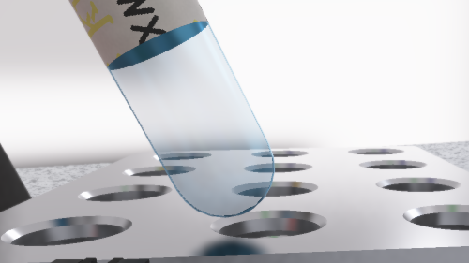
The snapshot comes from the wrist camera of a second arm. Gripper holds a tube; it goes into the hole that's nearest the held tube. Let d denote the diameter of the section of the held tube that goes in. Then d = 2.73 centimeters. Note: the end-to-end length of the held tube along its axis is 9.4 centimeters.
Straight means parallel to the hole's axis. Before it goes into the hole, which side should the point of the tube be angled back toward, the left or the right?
It should be angled back toward the left.

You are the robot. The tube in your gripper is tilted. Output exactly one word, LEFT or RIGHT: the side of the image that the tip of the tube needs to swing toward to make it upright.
LEFT

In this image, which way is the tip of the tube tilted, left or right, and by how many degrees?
Right, 24 degrees

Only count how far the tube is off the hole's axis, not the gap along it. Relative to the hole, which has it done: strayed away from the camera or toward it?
toward

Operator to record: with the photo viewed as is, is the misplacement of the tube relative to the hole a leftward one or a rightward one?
Leftward

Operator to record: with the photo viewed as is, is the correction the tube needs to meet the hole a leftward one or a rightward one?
Rightward
